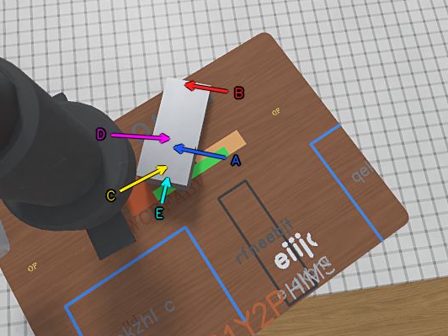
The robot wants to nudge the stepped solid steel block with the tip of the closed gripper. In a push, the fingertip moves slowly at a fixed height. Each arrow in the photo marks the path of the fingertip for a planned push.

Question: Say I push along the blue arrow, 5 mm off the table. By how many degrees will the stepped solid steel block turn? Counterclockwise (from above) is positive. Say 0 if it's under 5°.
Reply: 0
